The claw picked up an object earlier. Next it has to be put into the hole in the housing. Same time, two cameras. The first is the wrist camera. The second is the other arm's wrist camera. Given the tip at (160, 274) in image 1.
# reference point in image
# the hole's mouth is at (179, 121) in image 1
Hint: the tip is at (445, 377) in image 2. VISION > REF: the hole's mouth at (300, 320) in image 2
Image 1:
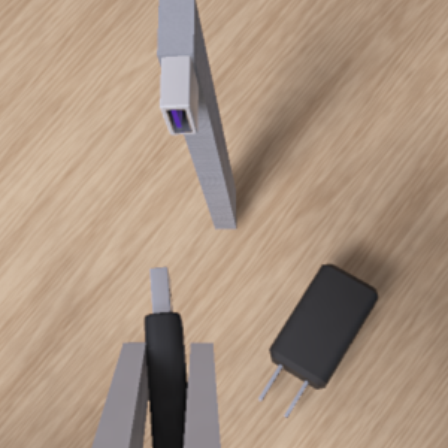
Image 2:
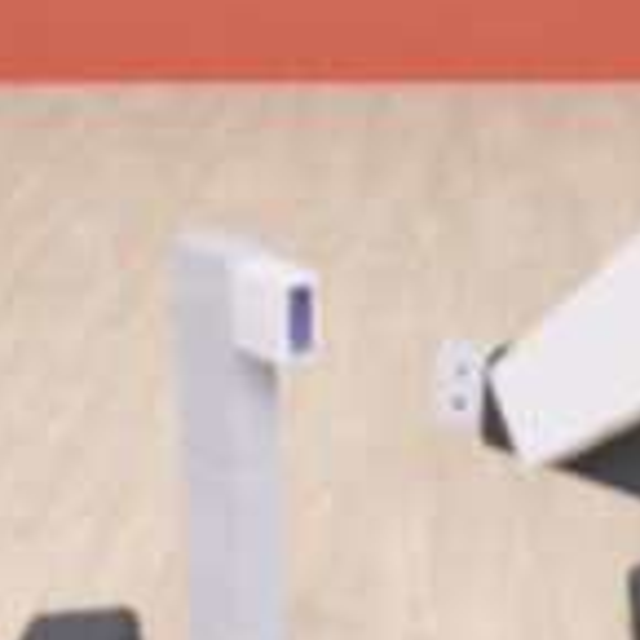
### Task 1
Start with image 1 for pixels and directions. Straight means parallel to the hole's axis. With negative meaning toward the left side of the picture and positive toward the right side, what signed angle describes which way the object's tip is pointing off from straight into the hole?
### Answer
-6°
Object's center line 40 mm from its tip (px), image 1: (172, 432)
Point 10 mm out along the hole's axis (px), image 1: (178, 154)
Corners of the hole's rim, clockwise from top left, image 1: (166, 110), (184, 109), (191, 131), (174, 132)
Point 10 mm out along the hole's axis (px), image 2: (334, 333)
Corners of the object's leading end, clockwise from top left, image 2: (437, 341), (458, 338), (452, 412), (431, 415)
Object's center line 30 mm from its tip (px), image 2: (589, 423)
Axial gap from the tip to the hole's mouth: 44.8 mm
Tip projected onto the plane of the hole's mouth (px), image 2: (282, 315)
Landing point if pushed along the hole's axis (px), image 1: (165, 118)
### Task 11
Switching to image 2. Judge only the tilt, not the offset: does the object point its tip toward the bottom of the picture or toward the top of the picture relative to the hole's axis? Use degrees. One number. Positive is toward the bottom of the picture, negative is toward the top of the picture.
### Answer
2
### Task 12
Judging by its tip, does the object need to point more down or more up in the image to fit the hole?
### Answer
up
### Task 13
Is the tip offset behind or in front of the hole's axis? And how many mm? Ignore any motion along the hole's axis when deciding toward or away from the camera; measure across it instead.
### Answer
In front, 4.1 mm
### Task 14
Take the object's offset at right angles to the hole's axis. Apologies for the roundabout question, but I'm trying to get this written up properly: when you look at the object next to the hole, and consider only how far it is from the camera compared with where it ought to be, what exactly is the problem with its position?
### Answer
It's too close to the camera
